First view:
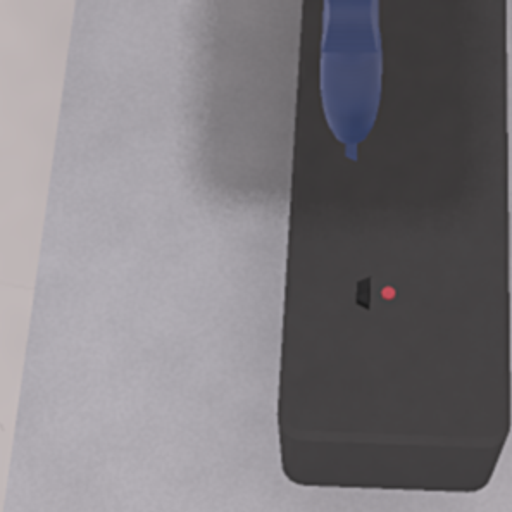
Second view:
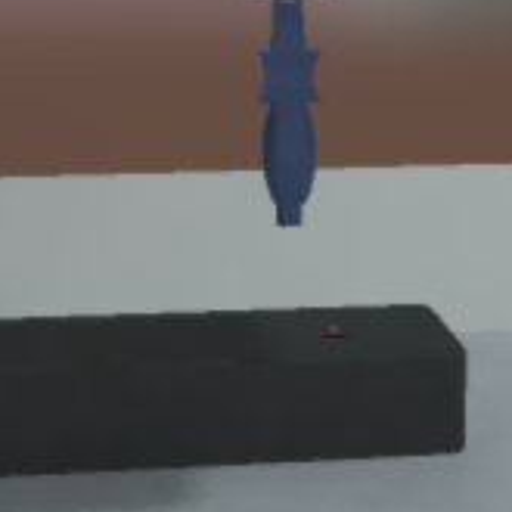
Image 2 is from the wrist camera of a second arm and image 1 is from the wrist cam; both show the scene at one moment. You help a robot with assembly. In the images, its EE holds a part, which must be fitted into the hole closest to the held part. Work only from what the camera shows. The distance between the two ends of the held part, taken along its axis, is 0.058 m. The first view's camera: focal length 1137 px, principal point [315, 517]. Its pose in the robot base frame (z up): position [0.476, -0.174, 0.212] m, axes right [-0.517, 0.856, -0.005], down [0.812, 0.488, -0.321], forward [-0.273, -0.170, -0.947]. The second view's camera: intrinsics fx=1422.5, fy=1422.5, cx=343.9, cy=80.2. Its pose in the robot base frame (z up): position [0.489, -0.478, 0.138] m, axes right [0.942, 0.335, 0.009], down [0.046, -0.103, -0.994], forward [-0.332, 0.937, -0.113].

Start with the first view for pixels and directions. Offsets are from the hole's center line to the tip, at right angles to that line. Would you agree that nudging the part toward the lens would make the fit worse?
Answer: No
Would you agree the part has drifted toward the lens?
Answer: No
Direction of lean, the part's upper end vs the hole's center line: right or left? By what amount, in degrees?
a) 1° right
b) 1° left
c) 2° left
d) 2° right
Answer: c
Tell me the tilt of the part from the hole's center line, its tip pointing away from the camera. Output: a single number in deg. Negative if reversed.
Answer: -1
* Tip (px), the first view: [351, 146]
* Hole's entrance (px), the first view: [363, 293]
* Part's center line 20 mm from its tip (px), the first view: [351, 41]
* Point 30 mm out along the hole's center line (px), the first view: [371, 177]
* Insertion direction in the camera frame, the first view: [0.00, 0.32, 0.95]
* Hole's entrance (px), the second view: [335, 336]
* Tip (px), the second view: [290, 226]
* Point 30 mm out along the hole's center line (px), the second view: [337, 189]
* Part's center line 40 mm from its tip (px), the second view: [287, 23]
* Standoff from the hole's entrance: 23 mm
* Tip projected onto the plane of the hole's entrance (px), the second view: [289, 342]
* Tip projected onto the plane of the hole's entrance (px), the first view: [347, 239]
